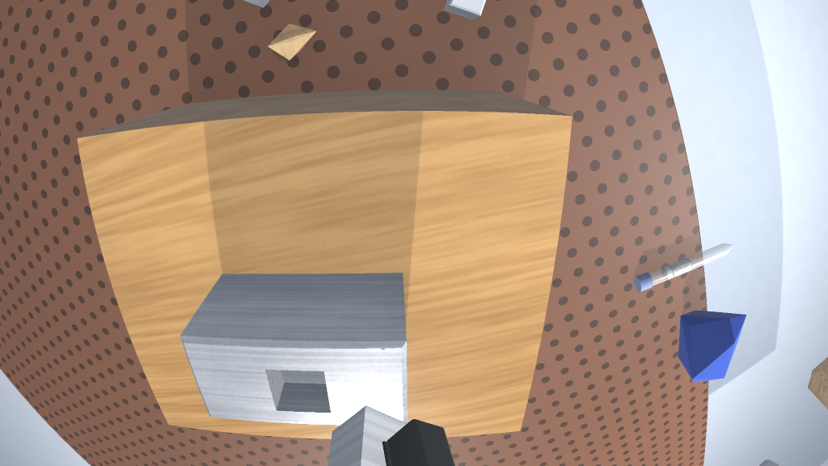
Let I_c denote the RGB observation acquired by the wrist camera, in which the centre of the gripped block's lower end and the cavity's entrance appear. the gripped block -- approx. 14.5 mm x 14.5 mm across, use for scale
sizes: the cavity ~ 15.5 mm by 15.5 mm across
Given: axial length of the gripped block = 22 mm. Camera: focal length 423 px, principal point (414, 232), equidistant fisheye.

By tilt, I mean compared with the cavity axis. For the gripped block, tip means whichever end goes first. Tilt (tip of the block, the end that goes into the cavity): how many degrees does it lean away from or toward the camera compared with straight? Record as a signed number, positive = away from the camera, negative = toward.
-8°
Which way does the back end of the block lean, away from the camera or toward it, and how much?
Away from the camera, 8 degrees.
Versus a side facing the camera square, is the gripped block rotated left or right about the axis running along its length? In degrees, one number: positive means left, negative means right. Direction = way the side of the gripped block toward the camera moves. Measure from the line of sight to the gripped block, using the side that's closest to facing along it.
-33
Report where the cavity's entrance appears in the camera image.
(298, 392)
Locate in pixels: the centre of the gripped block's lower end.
(374, 427)
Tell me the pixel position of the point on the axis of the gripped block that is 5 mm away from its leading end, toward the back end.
(373, 444)
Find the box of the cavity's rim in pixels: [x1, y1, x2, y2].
[265, 369, 330, 412]
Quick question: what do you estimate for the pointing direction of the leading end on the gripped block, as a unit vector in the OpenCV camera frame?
[-0.01, -0.51, 0.86]
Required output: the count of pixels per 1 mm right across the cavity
3.8
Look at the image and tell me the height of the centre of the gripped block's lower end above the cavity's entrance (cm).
1.16
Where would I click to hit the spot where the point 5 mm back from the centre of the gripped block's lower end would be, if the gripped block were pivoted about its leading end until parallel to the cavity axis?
(373, 443)
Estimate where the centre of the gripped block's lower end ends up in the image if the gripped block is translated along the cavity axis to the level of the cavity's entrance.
(375, 394)
